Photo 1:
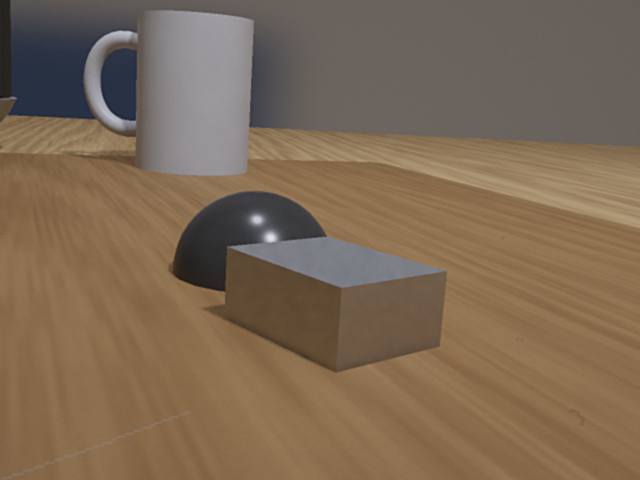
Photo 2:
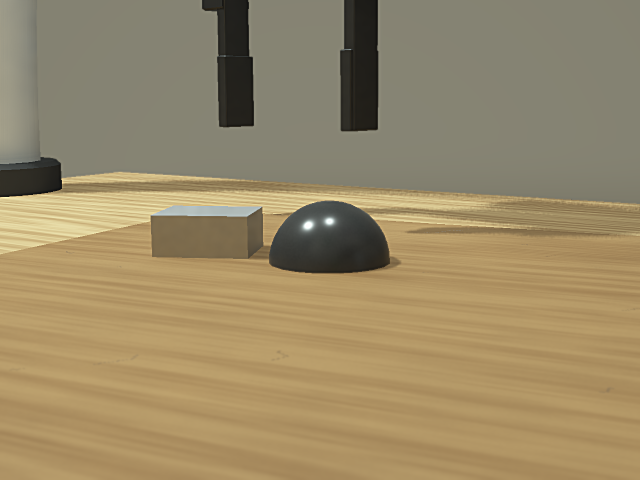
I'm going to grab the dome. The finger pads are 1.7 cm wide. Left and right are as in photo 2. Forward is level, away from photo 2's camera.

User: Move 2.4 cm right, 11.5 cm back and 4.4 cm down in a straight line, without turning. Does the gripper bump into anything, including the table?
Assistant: Yes.
